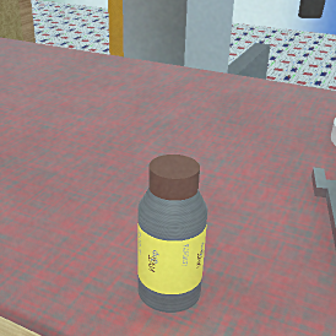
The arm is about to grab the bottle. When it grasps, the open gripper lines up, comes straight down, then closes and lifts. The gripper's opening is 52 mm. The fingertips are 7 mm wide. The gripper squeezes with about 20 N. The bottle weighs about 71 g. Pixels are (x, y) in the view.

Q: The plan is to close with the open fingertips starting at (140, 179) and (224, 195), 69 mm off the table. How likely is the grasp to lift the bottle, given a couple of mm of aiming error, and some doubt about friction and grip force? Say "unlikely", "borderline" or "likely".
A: unlikely
